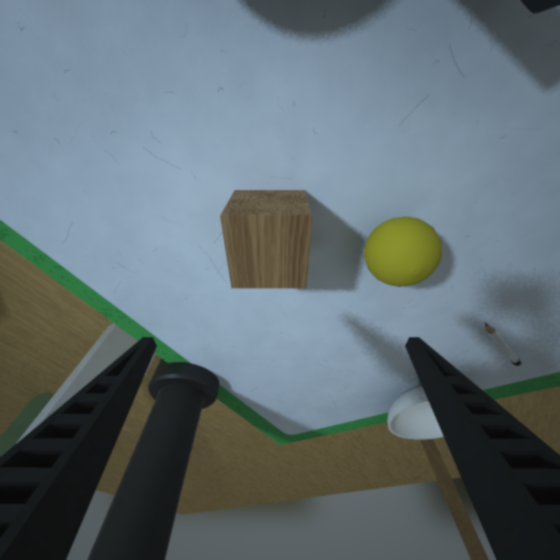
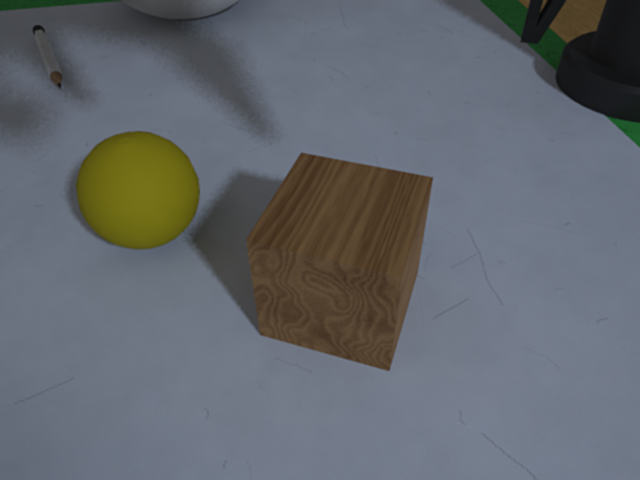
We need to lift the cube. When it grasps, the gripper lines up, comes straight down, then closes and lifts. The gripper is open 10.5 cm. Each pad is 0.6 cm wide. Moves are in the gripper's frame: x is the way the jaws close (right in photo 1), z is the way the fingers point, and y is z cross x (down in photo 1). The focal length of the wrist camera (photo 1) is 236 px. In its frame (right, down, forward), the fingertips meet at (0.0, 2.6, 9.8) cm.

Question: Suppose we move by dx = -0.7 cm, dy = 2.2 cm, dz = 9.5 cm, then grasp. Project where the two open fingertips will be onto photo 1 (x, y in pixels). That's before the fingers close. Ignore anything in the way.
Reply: (206, 263) and (337, 263)

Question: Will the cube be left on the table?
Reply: No.
